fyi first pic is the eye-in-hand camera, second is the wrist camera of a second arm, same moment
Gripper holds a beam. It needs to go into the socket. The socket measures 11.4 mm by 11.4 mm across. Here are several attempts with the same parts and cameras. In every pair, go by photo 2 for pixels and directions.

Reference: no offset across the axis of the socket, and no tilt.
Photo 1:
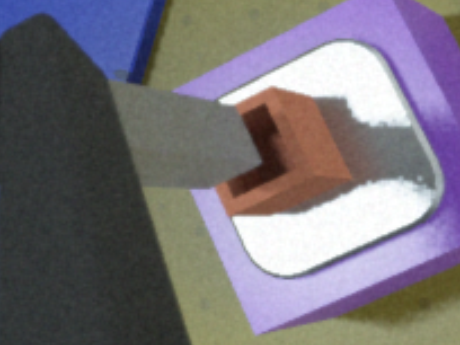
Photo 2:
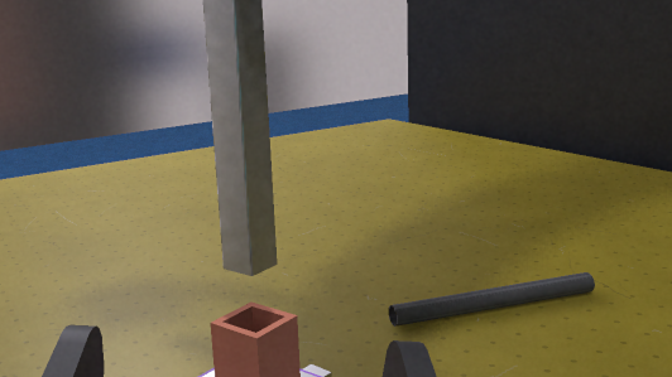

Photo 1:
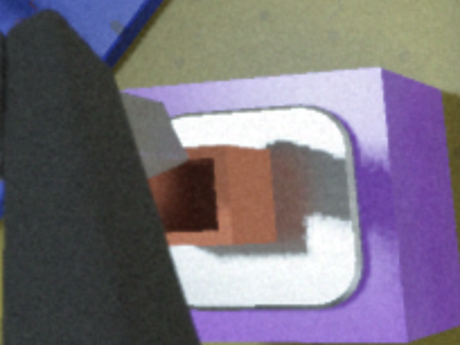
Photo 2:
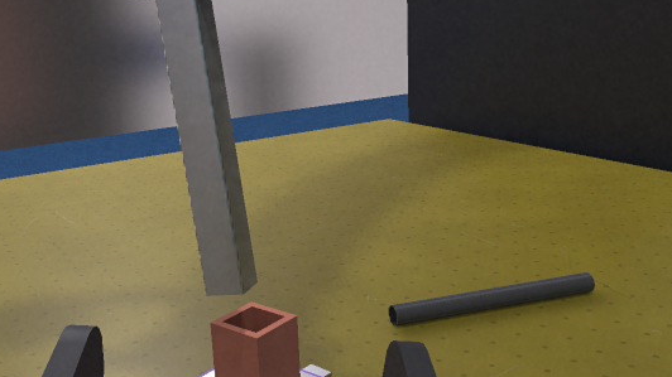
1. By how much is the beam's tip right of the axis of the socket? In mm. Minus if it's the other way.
-4.8

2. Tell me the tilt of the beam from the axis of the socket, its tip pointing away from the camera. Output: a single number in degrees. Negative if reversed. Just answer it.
-7

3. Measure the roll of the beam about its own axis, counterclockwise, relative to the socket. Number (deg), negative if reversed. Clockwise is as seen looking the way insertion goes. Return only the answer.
22

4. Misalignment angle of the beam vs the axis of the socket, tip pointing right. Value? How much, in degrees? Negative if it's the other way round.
5

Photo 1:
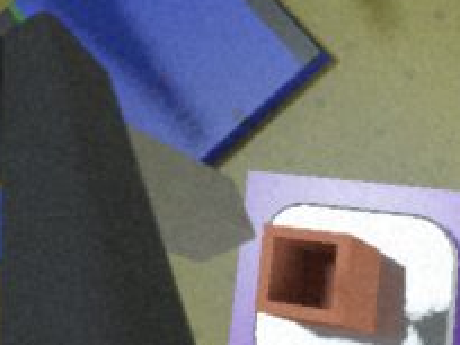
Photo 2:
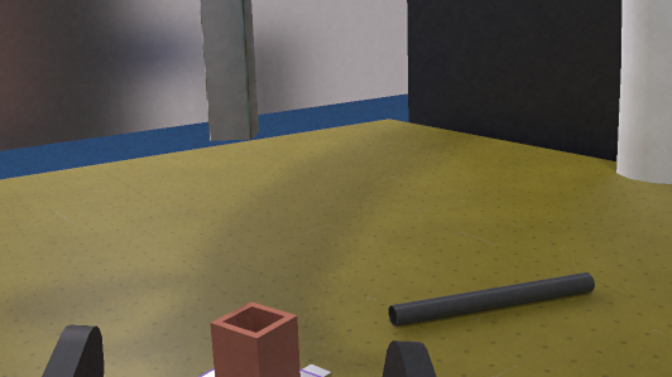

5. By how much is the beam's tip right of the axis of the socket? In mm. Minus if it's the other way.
-1.6

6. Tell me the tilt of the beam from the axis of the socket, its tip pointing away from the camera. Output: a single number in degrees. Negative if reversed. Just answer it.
0

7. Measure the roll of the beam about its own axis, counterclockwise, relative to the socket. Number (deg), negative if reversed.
30

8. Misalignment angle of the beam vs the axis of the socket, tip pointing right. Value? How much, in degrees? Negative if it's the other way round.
0
